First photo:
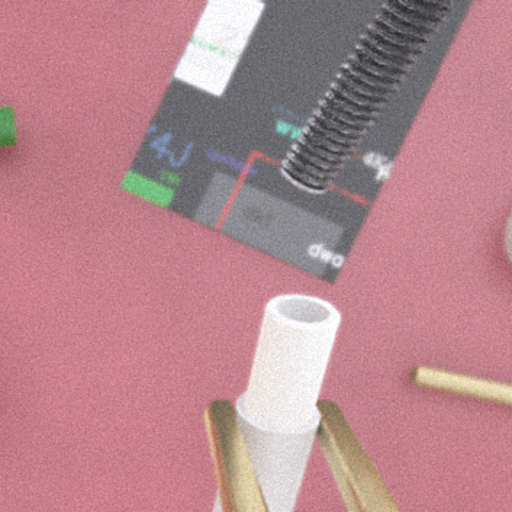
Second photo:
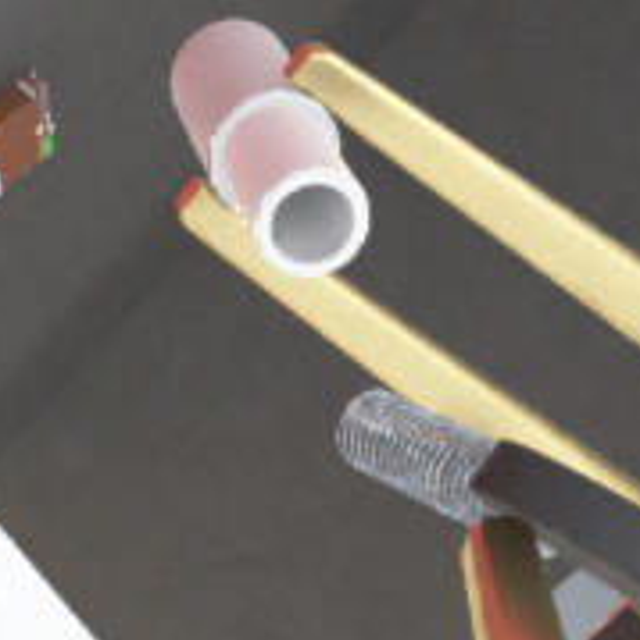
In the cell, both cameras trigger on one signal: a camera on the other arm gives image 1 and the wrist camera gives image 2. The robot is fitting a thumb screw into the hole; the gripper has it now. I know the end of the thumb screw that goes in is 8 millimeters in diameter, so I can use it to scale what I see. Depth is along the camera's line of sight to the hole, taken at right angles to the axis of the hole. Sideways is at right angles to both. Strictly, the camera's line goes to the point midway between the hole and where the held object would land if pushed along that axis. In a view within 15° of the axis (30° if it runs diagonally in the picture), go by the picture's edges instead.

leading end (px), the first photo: [301, 179]
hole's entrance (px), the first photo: [302, 310]
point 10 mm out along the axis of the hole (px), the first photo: [316, 255]
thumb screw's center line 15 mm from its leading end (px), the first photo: [368, 79]
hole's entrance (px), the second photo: [312, 224]
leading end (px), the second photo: [369, 428]
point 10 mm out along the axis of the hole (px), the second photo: [333, 261]
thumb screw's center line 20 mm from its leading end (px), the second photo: [494, 488]
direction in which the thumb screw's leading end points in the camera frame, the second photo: [-0.40, -0.33, 0.86]
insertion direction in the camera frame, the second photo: [-0.09, -0.53, 0.84]
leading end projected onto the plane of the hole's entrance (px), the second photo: [314, 320]
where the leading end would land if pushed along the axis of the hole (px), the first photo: [266, 332]
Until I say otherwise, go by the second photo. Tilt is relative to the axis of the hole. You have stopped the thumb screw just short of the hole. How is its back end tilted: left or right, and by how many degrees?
Right, 21°
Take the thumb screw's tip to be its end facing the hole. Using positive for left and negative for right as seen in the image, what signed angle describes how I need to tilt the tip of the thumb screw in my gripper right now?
-21°
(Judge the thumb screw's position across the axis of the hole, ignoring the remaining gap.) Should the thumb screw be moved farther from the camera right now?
No
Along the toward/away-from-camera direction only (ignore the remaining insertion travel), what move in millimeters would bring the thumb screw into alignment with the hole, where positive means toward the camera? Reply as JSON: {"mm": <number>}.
{"mm": 10}
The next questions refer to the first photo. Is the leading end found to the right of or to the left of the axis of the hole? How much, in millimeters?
left, 5 mm
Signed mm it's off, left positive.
5 mm
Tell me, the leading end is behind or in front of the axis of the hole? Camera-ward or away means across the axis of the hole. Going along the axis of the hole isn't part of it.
in front
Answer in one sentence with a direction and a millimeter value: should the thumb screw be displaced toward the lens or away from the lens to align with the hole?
It should be displaced 10 mm away from the lens.
